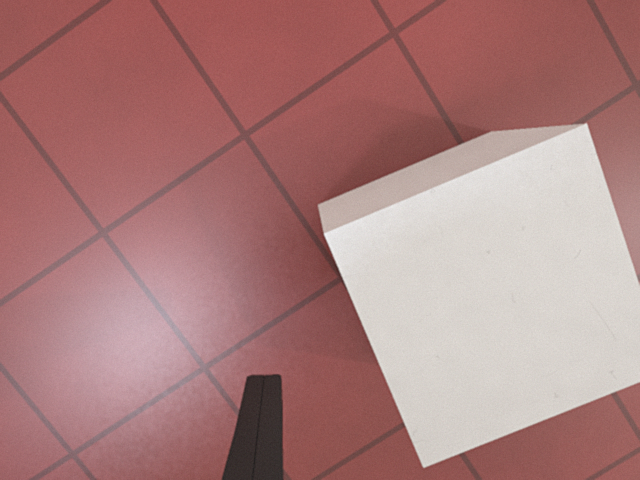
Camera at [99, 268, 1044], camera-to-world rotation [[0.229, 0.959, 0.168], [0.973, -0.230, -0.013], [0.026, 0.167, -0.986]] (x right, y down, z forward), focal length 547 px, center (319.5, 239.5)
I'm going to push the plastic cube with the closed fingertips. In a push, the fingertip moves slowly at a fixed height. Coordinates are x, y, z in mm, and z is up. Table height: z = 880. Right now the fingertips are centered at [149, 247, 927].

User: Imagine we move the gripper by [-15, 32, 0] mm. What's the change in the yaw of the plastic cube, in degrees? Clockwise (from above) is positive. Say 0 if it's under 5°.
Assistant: 11
